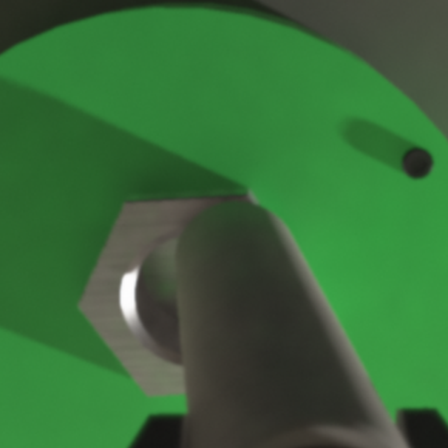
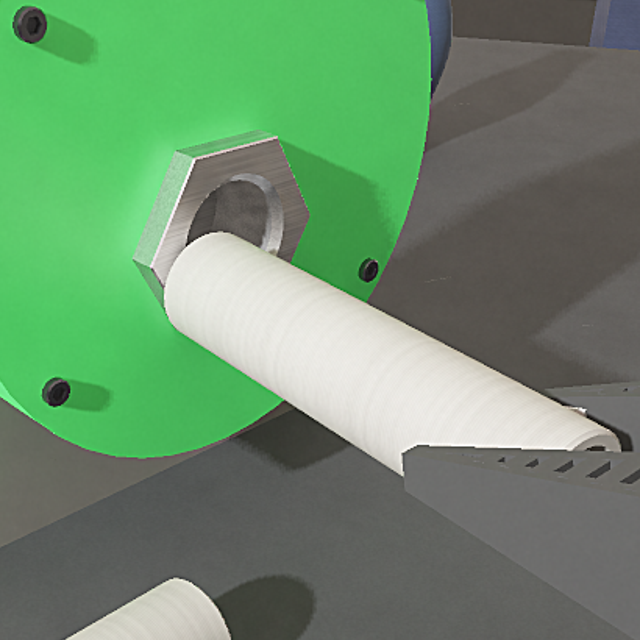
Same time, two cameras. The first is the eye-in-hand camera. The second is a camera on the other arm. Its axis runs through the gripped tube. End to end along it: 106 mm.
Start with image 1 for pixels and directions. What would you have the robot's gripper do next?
Tilt the gripped tube's rear end 6° left, pivoting on its tip. Move the gripped tube 7.2 mm left and 10.2 mm to the far side. Then slide it straight in.
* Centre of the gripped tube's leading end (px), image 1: [235, 261]
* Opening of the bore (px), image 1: [195, 299]
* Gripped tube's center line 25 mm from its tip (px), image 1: [246, 298]
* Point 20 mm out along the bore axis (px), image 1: [189, 331]
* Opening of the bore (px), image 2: [236, 239]
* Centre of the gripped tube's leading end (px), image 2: [210, 285]
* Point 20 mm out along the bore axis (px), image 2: [296, 266]
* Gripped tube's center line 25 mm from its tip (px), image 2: [277, 324]
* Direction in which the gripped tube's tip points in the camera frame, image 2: [-0.61, -0.42, 0.67]
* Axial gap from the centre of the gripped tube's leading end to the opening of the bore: 1.5 mm
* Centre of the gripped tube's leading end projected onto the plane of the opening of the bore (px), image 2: [206, 283]
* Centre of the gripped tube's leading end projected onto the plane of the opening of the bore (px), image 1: [236, 259]
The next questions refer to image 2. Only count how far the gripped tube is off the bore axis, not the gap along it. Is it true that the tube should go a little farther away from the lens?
Yes
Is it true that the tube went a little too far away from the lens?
No
